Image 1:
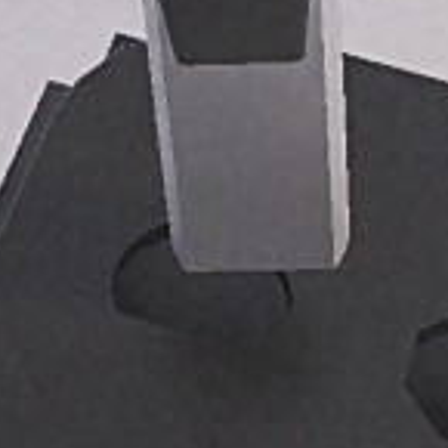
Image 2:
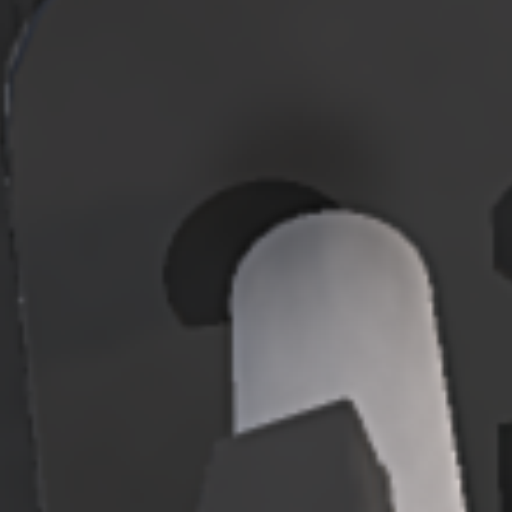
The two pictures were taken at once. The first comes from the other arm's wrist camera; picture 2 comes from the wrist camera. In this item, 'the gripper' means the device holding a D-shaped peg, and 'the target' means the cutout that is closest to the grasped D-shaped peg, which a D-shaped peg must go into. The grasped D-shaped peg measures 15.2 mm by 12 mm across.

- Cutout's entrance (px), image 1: (201, 292)
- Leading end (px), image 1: (259, 227)
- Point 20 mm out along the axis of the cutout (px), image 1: (215, 151)
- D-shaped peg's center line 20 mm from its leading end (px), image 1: (247, 80)
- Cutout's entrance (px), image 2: (262, 267)
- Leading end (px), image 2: (330, 297)
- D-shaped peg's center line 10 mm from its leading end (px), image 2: (337, 369)
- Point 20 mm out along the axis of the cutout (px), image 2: (300, 397)
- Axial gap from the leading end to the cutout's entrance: 9 mm
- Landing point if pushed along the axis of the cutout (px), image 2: (312, 241)
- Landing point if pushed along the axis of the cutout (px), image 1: (251, 290)

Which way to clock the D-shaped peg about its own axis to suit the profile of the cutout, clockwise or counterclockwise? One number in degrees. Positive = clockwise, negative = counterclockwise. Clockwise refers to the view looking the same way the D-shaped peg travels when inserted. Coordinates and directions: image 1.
17

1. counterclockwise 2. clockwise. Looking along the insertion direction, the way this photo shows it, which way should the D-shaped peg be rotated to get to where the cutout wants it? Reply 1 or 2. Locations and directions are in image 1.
2

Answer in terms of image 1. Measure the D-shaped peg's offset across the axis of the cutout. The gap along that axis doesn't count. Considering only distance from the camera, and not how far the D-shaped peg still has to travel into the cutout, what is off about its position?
It is too far from the camera

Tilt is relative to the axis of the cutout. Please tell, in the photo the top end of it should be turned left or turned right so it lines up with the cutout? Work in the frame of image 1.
right

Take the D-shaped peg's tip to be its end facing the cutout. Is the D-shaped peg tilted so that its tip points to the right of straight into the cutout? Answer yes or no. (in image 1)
yes

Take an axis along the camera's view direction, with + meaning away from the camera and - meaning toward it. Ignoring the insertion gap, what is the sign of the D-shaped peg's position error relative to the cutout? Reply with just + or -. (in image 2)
-
